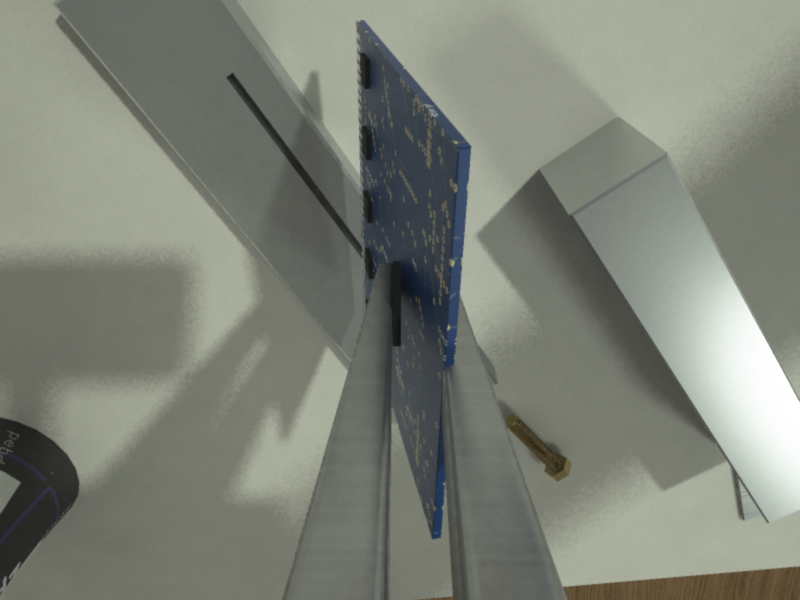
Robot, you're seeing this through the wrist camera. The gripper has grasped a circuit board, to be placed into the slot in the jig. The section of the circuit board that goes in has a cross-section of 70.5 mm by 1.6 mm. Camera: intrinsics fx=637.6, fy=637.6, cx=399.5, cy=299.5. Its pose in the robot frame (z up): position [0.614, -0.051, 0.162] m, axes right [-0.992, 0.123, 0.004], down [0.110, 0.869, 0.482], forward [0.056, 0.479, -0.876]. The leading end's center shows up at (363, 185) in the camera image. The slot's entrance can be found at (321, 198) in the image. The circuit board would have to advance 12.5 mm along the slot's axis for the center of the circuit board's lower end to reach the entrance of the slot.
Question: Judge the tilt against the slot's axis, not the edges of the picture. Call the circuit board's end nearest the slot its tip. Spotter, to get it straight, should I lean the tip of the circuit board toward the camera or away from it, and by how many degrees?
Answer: Away from the camera, 2°
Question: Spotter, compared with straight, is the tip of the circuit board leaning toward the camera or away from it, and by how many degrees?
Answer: Toward the camera, 2°
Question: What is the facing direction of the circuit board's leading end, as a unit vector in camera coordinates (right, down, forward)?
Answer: [-0.22, -0.55, 0.80]
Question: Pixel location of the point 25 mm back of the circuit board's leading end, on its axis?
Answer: (385, 237)
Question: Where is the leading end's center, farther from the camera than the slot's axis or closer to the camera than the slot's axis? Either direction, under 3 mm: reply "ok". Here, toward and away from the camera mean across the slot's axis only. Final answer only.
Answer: closer
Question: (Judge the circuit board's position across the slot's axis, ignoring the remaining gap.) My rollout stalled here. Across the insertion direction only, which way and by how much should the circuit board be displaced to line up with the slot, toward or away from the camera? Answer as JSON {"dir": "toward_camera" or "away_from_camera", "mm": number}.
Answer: {"dir": "away_from_camera", "mm": 10}
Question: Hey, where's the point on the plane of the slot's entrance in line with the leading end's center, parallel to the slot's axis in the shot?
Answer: (366, 168)
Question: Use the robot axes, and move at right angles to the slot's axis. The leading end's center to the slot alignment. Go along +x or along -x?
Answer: +x
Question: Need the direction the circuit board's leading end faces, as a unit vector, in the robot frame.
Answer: [0.20, -0.12, -0.97]
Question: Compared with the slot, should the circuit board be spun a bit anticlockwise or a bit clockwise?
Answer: anticlockwise
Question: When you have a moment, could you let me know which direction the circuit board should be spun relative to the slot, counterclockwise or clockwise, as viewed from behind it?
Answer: Counterclockwise
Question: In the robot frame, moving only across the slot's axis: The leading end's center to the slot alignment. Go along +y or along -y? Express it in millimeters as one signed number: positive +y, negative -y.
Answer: 6
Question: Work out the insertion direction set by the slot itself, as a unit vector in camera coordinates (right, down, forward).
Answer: [0.00, -0.48, 0.88]
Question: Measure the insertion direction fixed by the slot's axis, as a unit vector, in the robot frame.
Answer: [0.00, 0.00, -1.00]
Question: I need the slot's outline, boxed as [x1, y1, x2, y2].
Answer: [229, 76, 399, 300]
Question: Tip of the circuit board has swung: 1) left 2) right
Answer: 1
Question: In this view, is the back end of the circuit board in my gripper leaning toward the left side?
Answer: No
